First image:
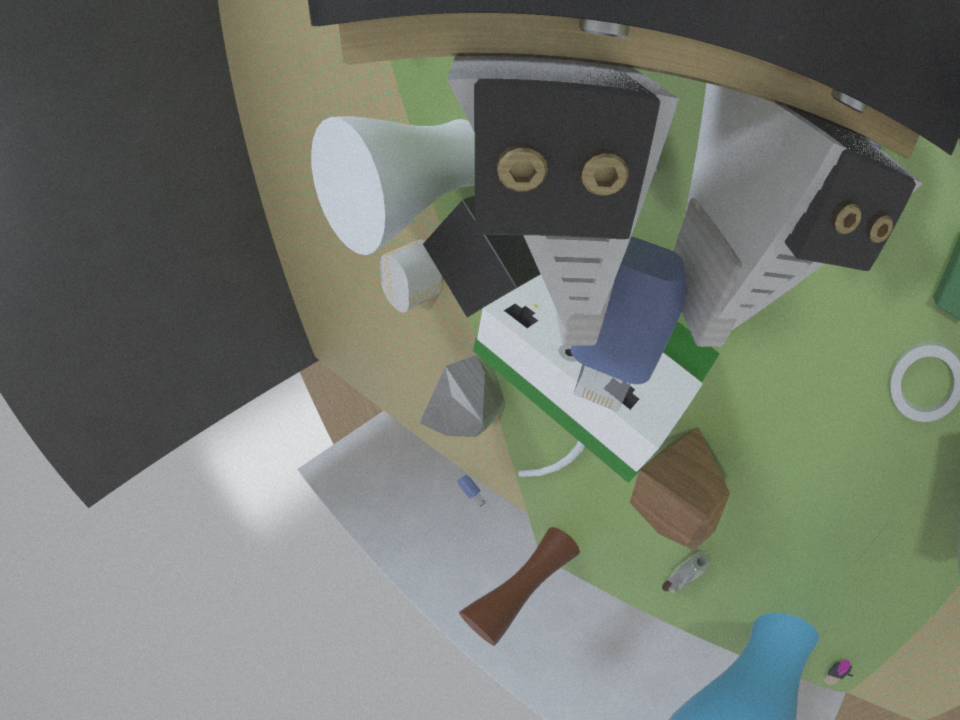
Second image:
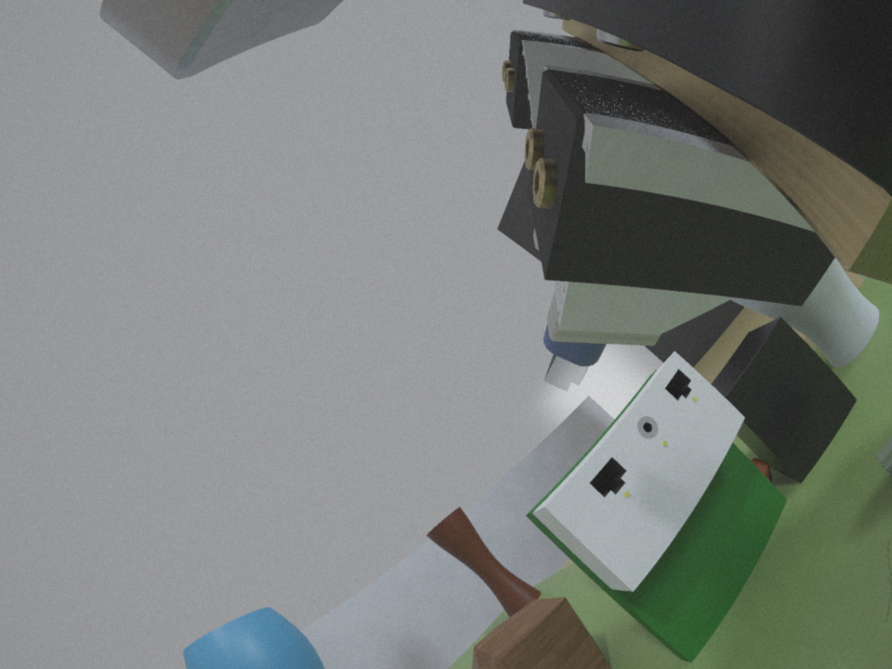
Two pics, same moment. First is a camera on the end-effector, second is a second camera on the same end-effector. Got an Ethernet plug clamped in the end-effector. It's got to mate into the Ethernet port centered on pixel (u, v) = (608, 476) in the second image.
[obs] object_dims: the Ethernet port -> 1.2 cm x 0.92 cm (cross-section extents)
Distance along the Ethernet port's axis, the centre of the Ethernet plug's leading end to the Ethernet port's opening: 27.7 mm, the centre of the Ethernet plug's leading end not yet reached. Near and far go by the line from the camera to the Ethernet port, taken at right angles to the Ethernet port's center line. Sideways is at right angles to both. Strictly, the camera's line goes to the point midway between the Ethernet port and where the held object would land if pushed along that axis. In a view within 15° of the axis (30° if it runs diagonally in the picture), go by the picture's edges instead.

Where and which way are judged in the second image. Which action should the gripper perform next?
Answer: Tilt the Ethernet plug's tail end 7 degrees toward the bottom of the picture, pivoting on its tip. Roll it 17 degrees clockwise, as seen from its tail end. Shift the Ethernet plug 20 mm to the right and 24 mm toward the bottom of the picture. Then guide it straight in.
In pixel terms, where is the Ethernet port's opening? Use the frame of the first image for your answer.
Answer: (621, 393)
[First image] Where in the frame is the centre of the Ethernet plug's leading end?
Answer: (599, 393)
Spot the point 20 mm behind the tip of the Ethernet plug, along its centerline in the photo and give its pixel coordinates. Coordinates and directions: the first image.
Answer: (619, 337)
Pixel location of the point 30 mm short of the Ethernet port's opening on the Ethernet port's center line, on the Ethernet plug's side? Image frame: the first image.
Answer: (659, 332)
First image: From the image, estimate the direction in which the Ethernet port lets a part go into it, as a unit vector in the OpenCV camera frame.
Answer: [-0.13, 0.64, 0.75]
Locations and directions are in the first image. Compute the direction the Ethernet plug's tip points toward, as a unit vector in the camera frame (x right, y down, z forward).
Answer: [0.00, 0.64, 0.77]
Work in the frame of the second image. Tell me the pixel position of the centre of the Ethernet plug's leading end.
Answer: (563, 370)
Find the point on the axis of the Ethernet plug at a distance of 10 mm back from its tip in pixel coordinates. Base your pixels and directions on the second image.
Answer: (572, 346)
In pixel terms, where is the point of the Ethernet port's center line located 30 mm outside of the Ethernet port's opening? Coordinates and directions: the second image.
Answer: (653, 450)
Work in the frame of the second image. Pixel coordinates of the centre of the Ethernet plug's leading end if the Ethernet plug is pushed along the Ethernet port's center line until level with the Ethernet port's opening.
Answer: (540, 409)
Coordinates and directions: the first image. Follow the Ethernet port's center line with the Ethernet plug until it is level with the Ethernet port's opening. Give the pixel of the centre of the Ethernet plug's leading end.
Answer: (566, 448)
